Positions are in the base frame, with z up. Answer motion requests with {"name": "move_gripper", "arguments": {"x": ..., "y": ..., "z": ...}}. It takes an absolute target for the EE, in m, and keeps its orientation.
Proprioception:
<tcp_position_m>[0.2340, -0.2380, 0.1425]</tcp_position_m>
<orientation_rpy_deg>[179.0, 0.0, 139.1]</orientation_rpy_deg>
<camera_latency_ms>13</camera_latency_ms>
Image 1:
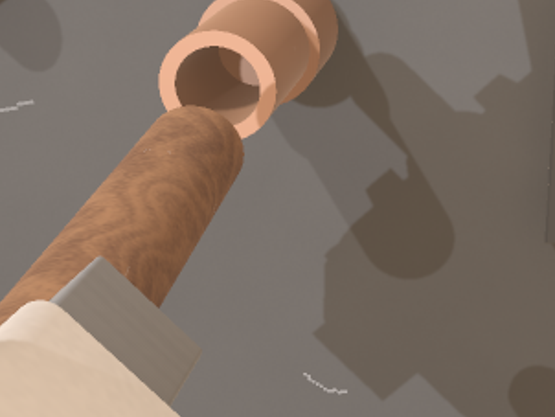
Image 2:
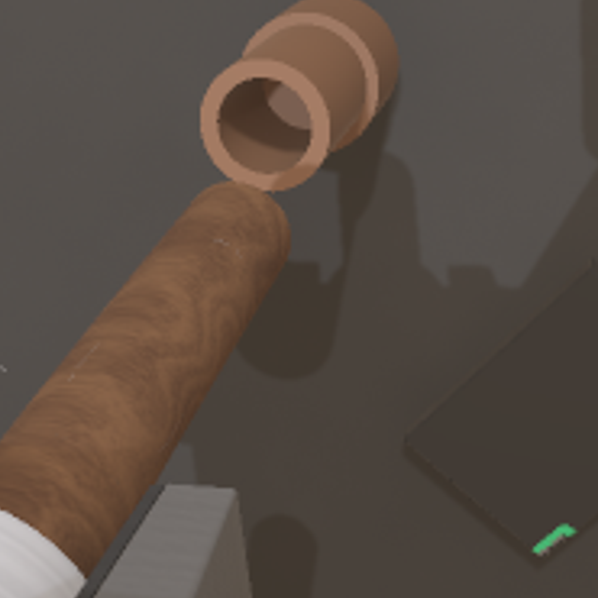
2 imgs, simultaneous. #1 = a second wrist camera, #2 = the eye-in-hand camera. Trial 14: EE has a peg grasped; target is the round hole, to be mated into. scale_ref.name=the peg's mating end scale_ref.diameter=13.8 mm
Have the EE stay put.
{"name": "move_gripper", "arguments": {"x": 0.2340, "y": -0.2380, "z": 0.1425}}
